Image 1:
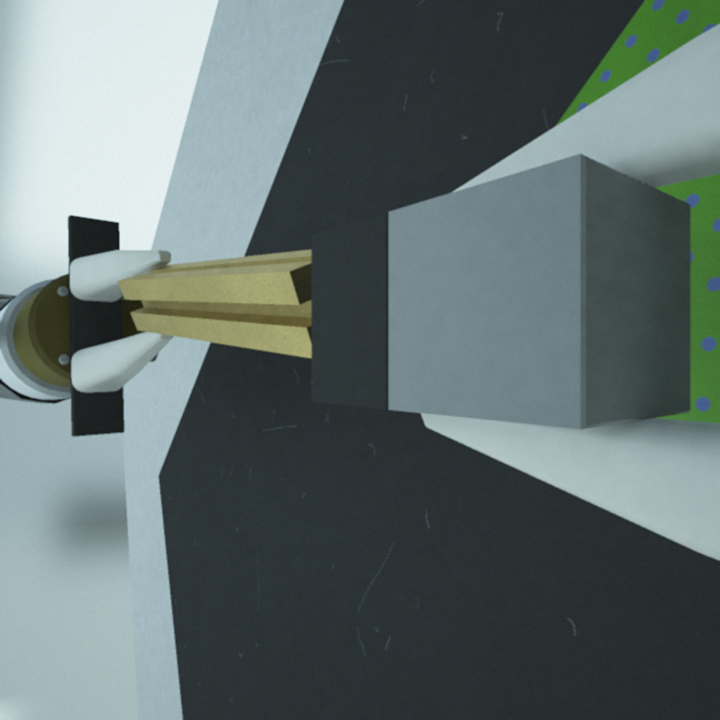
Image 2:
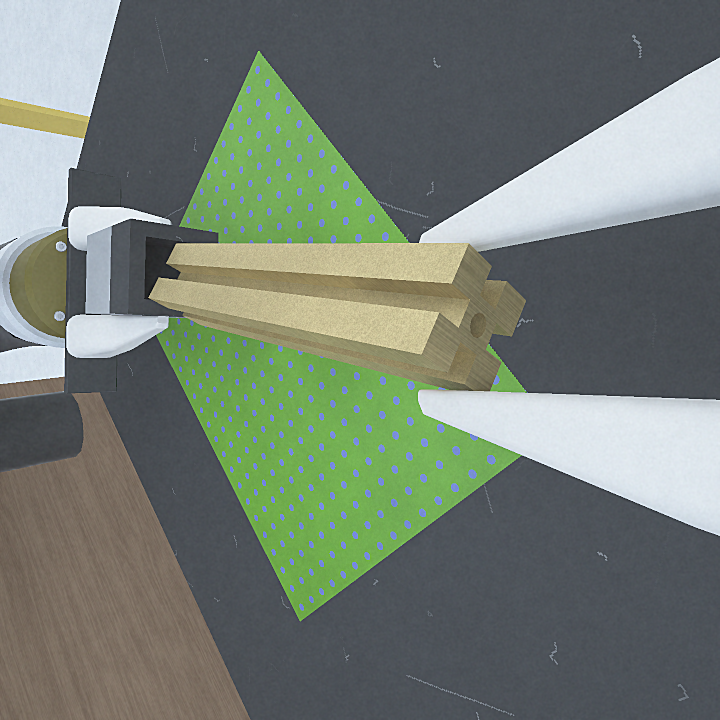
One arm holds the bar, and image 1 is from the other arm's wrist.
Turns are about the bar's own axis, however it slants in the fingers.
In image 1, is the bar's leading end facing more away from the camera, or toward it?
Toward

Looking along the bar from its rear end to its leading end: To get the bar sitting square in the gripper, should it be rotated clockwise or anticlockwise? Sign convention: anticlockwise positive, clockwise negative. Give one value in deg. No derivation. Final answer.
23.5

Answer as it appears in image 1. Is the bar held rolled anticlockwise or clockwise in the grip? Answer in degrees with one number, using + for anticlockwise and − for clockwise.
23.5

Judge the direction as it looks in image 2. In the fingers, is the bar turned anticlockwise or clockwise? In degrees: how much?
23.5° clockwise
